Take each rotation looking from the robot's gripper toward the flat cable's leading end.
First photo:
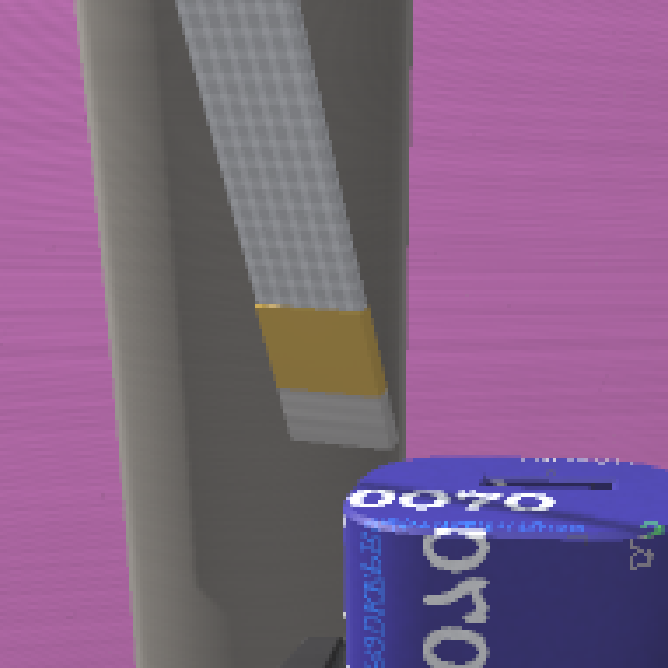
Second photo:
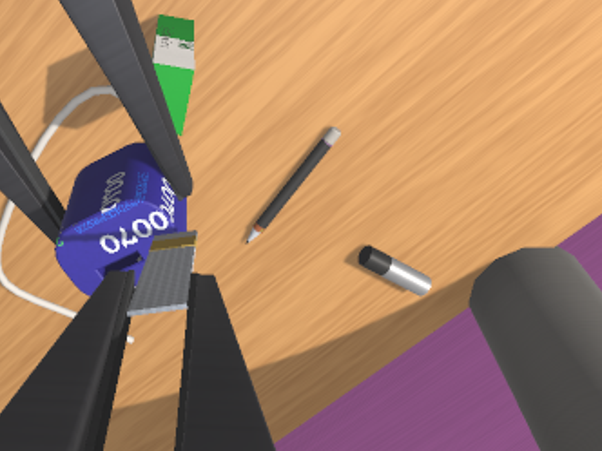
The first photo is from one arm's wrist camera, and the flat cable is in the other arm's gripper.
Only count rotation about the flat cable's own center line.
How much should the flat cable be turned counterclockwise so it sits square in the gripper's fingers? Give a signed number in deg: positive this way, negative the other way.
-10.3
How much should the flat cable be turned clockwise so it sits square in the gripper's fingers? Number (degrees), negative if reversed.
10.3
